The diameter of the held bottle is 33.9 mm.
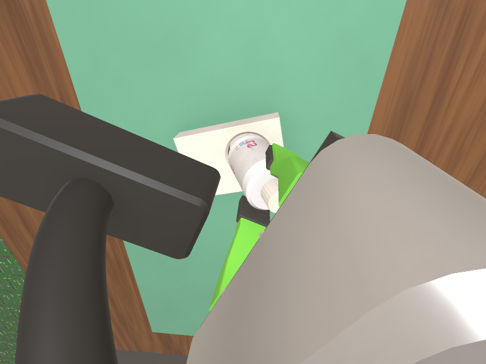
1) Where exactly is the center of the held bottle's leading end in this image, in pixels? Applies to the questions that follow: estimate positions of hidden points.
(248, 154)
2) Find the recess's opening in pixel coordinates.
(248, 155)
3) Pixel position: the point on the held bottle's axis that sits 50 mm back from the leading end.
(273, 189)
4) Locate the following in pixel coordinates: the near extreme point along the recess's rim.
(251, 134)
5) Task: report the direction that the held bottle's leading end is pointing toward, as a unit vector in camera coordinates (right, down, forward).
[-0.28, -0.51, 0.81]
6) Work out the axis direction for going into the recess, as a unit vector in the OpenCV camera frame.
[0.08, -0.49, 0.87]
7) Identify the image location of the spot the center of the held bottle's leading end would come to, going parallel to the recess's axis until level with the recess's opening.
(248, 152)
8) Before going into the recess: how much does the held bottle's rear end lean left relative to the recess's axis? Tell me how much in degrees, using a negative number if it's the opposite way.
-21
